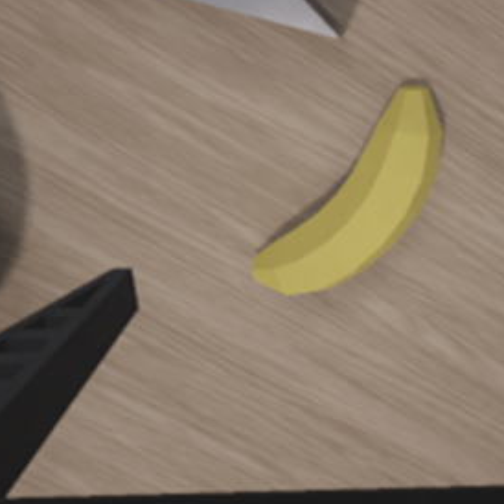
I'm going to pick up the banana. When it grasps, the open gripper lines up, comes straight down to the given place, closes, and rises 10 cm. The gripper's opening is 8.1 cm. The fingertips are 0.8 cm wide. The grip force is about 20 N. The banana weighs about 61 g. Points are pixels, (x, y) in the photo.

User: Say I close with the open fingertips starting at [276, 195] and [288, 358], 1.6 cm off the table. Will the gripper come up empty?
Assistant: Yes.
